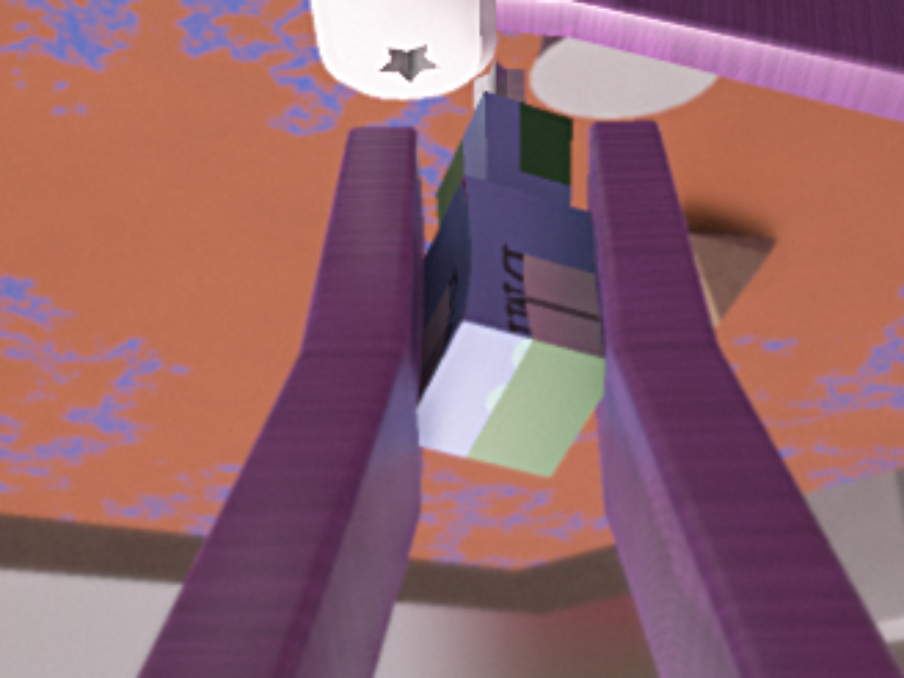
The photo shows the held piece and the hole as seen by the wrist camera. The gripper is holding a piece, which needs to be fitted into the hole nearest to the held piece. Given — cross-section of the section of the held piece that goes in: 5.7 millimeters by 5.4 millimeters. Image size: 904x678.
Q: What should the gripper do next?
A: Tilt the piece's back end 3.3 degrees right and 16.7 degrees away from the camera, pivoting on its tip. Turn it 22.5 degrees counterclockwise, as seen from its back end. Move the piece 0.99 cm left and 0.09 cm towards the camera. Then push it straight in.
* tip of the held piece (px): (501, 80)
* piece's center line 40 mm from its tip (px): (507, 343)
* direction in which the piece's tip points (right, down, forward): [-0.01, -0.65, 0.76]
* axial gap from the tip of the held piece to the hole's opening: 0.27 cm
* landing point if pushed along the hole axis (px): (499, 60)
